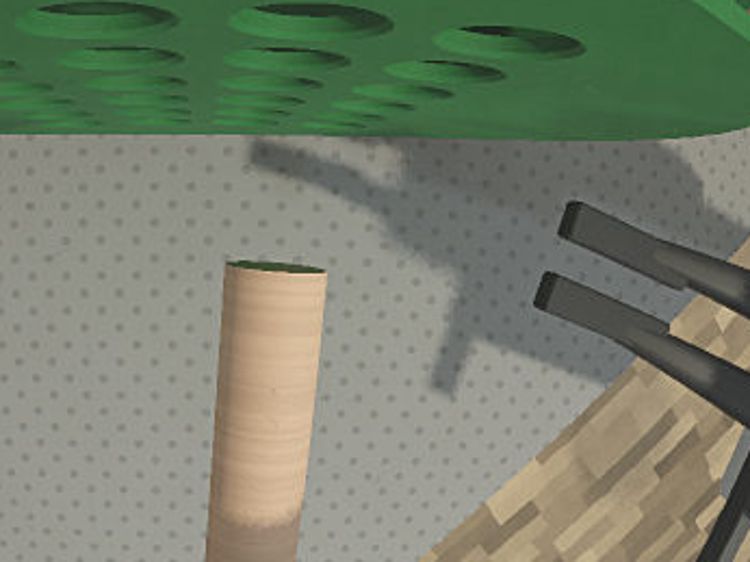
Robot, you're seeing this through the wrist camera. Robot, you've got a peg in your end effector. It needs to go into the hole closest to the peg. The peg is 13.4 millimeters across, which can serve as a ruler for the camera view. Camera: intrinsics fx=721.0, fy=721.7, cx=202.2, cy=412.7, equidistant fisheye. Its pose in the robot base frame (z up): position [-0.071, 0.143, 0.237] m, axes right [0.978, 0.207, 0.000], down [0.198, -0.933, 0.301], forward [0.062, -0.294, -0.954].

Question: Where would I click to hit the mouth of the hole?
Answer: (286, 60)

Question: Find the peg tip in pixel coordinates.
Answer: (275, 266)

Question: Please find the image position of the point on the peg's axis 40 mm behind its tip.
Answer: (251, 543)

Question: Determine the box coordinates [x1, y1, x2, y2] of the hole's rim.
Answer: [228, 49, 345, 70]

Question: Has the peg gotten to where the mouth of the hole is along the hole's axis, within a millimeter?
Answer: No

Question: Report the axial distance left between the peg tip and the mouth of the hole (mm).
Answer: 28.2 mm

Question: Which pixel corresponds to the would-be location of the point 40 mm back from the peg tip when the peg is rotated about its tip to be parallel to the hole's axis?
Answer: (266, 543)

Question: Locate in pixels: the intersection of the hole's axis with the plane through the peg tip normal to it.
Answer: (283, 263)

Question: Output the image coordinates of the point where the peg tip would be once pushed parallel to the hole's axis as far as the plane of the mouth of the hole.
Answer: (278, 53)

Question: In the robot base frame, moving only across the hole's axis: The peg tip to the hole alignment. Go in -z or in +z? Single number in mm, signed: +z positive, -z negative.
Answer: -5.2

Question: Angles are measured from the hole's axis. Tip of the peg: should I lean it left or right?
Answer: Left.

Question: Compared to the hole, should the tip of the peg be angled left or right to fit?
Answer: Left.

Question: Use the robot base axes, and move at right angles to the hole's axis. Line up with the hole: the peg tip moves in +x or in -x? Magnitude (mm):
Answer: +x, 1.6 mm

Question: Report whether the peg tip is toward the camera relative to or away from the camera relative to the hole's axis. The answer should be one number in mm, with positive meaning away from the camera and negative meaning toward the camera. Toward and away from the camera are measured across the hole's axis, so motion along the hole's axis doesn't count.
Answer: -5.3

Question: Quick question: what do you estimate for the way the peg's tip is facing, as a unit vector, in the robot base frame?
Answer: [-0.15, 0.99, 0.00]

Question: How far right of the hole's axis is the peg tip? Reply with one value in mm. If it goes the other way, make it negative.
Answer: -1.1

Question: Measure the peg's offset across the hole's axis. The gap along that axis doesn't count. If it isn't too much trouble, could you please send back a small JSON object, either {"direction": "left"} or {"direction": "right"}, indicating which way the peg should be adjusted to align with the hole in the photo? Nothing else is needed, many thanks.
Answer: {"direction": "right"}

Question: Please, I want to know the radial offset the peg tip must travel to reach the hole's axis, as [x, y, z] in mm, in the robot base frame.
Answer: [1.6, 0.3, -5.2]
